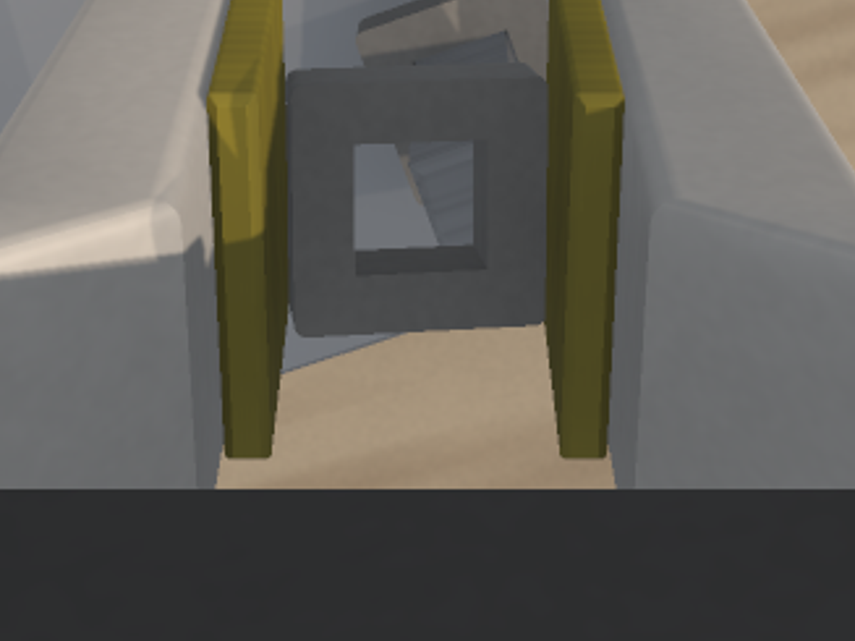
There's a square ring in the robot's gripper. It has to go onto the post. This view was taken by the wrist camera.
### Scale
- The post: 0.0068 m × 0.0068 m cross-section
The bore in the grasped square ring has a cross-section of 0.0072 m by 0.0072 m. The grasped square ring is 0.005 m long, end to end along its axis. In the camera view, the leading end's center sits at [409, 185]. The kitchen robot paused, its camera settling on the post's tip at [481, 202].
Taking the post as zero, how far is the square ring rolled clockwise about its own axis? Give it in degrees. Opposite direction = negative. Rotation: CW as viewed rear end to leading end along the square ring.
20
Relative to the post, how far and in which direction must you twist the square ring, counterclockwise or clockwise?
Twist it 20° counterclockwise.
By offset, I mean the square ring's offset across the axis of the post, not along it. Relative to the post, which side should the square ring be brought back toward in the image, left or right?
Right
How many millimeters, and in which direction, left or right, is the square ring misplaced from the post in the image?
4 mm, left
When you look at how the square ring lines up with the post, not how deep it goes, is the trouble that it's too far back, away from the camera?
No
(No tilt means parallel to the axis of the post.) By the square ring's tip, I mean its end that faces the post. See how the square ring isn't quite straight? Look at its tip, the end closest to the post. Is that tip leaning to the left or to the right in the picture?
Left
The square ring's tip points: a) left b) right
a
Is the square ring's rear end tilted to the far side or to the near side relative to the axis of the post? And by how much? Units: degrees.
Near side, 4°
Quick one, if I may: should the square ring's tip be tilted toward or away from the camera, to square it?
Toward
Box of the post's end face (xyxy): [422, 145, 540, 257]
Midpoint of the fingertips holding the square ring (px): [415, 133]
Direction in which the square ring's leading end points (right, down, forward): [-0.14, -0.15, 0.98]
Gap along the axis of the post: 5 mm
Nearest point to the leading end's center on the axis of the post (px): [482, 229]
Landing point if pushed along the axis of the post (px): [411, 160]
